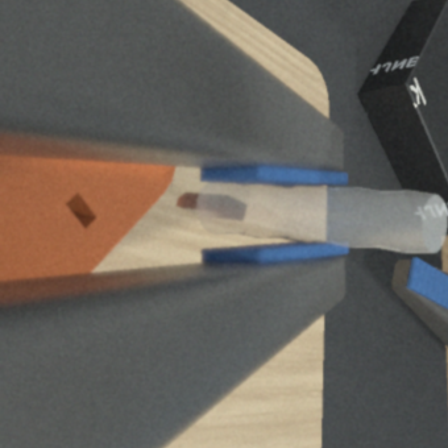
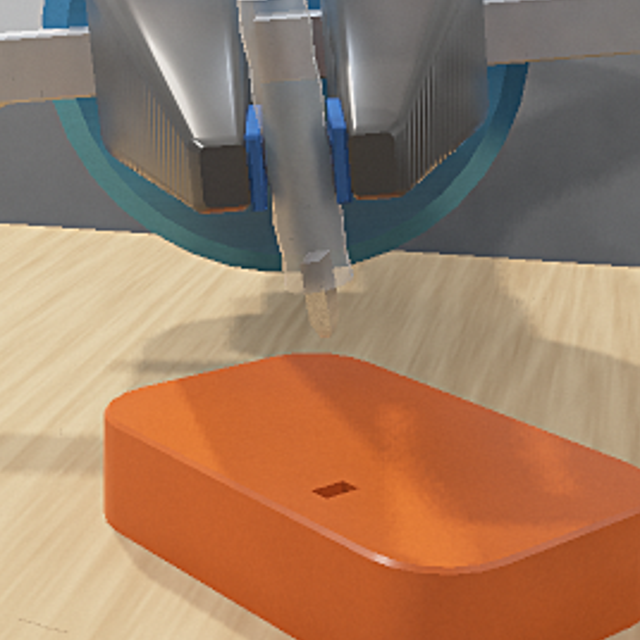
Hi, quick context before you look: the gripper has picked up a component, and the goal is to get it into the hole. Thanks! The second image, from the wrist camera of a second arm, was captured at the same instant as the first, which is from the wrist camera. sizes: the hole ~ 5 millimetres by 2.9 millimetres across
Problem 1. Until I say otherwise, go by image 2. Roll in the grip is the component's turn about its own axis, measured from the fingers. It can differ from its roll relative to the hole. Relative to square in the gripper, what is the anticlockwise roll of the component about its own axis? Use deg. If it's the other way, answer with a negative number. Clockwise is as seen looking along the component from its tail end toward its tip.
-17

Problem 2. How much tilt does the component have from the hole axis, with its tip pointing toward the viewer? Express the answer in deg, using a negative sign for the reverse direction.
-1

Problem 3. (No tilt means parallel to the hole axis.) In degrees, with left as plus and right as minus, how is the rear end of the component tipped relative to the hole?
+10°

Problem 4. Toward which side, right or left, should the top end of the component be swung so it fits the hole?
right

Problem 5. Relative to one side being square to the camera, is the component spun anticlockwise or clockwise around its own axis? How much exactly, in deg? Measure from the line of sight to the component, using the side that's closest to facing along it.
Can't tell exactly from this view: somewhere between 27 degrees clockwise and 3 degrees anticlockwise. I'd look again from closer, or from another side.

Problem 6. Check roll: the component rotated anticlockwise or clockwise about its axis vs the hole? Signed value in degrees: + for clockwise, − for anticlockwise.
-35
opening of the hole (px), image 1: [81, 210]
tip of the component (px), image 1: [182, 204]
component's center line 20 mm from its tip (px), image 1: [301, 213]
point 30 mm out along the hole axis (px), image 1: [242, 185]
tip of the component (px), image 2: [328, 334]
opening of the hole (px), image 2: [335, 489]
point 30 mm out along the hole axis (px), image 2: [341, 242]
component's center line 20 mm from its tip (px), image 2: [299, 166]
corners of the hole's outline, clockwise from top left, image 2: [310, 490], [343, 480], [359, 488], [326, 498]
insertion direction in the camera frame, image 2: [-0.04, 0.98, 0.21]
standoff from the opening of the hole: 19 mm
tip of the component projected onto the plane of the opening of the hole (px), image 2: [324, 490]
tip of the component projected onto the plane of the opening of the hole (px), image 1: [83, 219]

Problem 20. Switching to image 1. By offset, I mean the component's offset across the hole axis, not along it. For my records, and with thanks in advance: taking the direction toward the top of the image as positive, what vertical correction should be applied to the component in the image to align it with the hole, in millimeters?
+1 mm

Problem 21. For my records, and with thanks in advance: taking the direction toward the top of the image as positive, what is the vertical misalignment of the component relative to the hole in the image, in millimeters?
-1 mm
